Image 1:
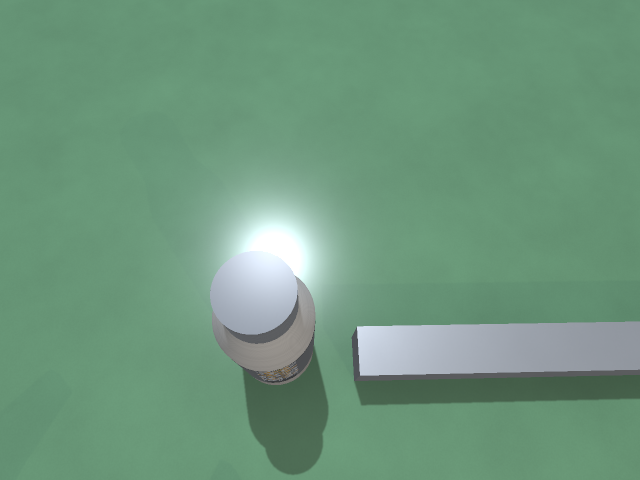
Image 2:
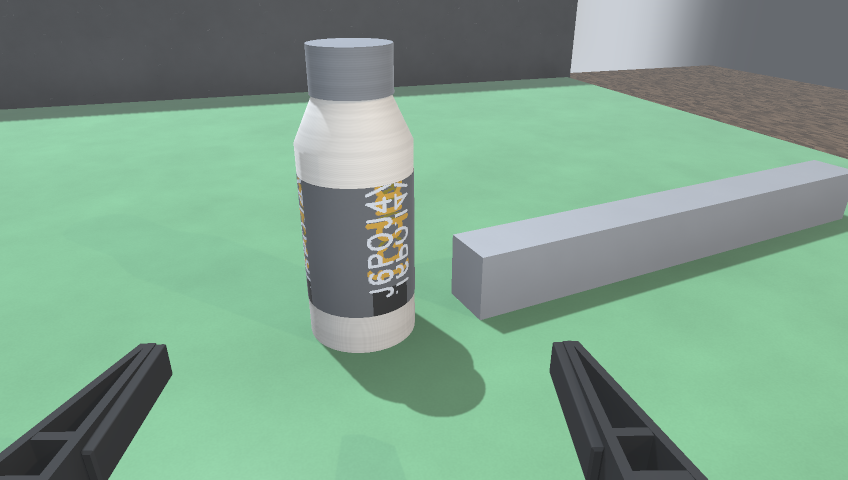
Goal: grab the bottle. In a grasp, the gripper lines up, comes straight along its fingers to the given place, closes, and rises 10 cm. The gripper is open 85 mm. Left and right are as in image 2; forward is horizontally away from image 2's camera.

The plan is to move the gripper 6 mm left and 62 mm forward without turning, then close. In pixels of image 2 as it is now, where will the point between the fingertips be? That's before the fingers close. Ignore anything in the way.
(361, 239)

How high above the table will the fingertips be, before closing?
47 mm

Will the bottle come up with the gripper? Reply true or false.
false

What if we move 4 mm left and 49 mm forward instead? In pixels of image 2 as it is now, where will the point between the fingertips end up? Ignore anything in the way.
(365, 258)

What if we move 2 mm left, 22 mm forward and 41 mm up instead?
(355, 151)
